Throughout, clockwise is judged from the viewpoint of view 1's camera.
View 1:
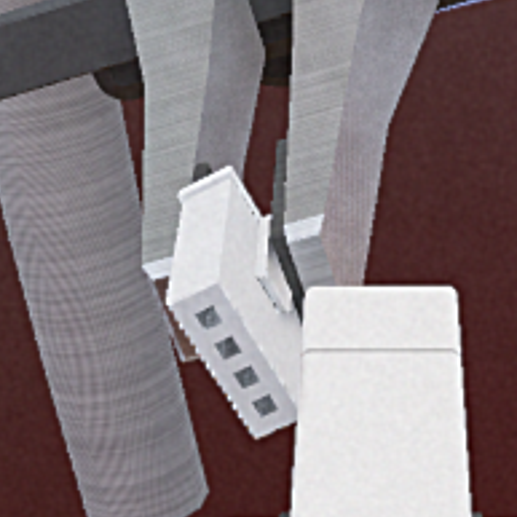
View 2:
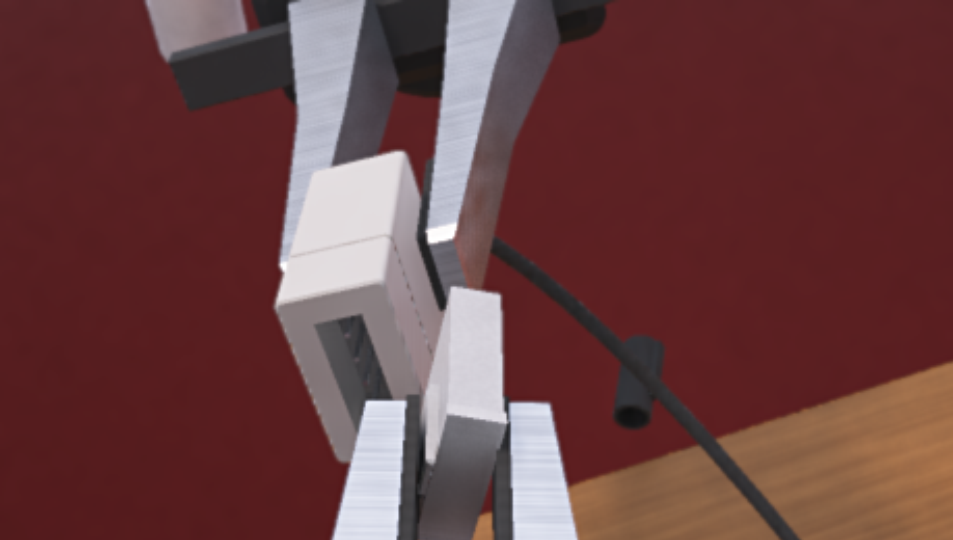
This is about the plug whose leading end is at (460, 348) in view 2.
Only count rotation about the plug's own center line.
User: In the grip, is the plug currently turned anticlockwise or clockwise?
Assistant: Anticlockwise
